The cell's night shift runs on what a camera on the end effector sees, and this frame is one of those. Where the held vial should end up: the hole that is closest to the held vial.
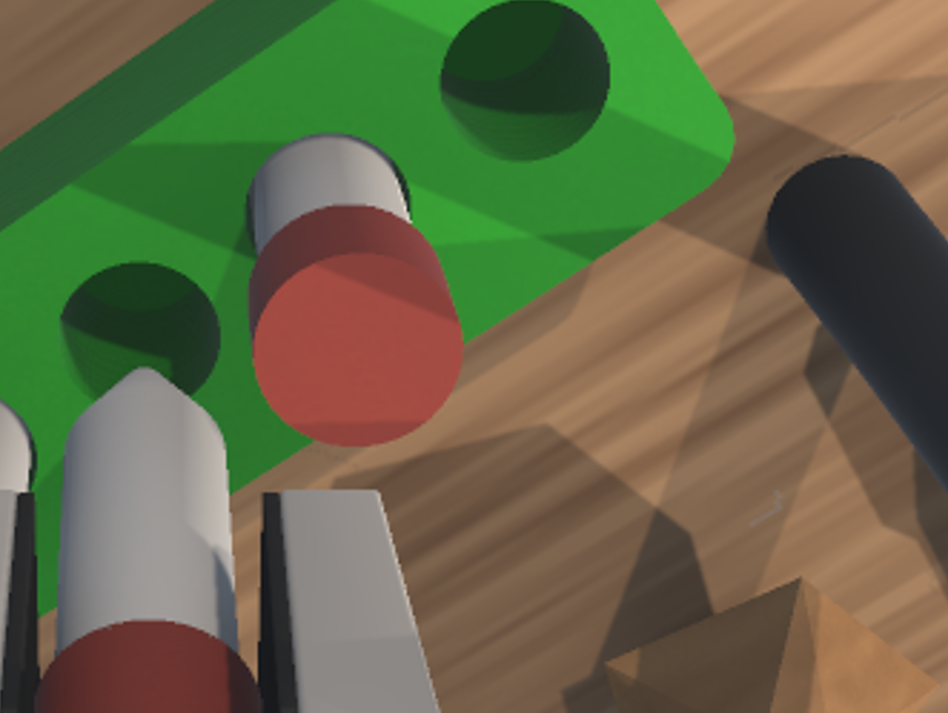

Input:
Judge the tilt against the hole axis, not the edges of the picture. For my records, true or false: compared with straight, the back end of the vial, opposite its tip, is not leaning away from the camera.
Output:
False
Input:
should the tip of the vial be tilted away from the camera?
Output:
yes
